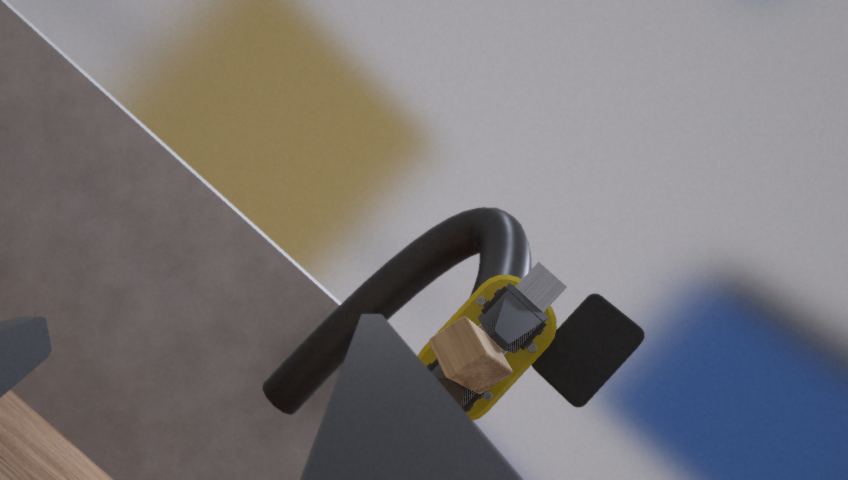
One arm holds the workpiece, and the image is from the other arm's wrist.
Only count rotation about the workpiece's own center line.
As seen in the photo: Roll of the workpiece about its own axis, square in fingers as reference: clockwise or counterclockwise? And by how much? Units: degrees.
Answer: 15° clockwise

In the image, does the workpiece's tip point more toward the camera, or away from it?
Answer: Toward
